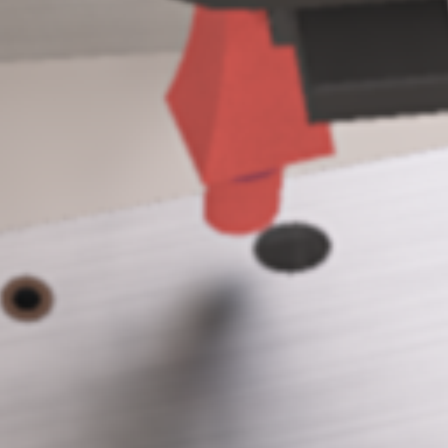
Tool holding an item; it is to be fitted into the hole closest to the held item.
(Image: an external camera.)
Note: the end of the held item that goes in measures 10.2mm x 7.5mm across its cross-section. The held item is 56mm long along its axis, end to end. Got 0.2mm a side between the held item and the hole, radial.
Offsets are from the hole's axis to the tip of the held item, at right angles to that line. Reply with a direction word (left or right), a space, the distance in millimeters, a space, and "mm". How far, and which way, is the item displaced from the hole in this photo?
left 7.1 mm
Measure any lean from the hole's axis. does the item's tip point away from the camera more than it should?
no
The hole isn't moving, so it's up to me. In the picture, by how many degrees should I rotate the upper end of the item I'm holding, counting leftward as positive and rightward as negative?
-2.0°
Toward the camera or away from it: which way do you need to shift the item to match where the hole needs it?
Away
